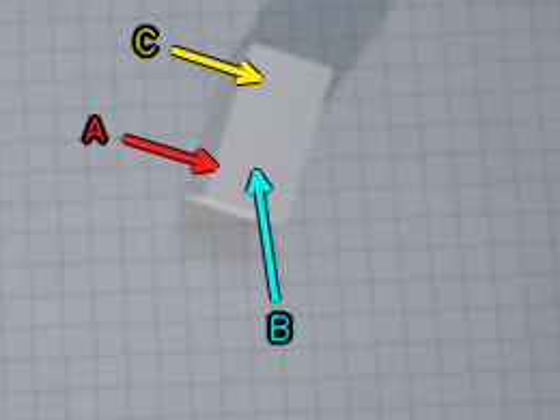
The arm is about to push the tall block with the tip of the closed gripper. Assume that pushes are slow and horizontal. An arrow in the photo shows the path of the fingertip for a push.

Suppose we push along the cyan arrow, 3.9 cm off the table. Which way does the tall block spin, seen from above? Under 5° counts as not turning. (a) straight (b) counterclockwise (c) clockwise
a
